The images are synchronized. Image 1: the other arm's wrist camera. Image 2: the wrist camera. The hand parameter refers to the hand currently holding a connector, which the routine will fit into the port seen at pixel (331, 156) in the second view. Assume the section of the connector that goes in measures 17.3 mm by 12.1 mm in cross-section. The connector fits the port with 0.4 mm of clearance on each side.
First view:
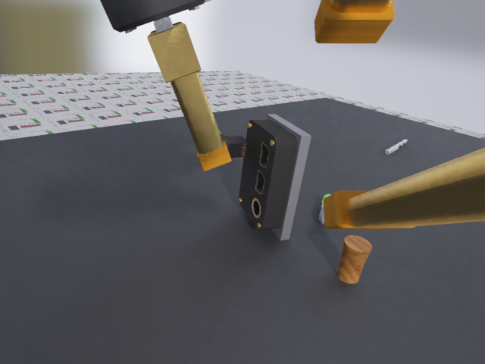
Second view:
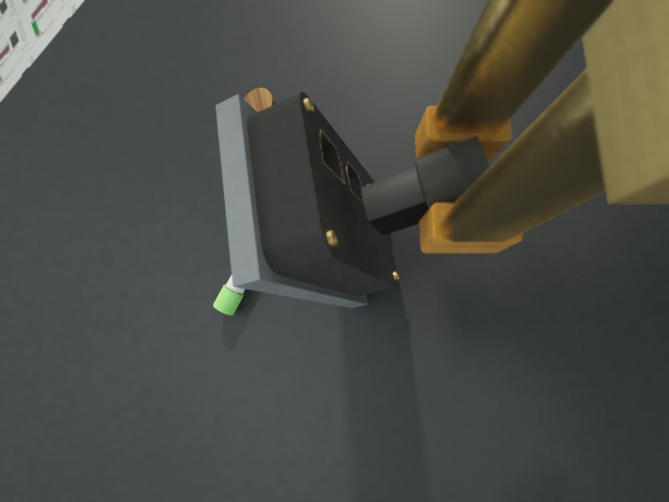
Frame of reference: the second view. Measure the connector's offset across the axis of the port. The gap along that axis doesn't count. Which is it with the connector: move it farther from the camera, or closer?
Move it farther from the camera, 10 mm.

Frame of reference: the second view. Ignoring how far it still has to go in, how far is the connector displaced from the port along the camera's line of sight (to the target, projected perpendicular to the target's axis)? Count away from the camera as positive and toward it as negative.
-10 mm

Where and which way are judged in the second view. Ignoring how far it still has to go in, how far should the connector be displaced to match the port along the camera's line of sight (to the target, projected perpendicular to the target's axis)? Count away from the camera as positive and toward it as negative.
+10 mm

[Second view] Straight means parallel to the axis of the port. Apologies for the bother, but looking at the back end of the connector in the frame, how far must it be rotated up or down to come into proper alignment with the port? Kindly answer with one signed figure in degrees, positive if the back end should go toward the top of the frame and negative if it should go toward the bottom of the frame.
-2°

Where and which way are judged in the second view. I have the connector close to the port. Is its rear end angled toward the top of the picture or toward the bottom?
Top

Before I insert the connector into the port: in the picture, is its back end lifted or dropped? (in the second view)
Lifted

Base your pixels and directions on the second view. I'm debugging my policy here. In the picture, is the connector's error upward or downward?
Downward

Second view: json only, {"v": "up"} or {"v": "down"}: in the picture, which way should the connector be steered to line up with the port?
{"v": "up"}
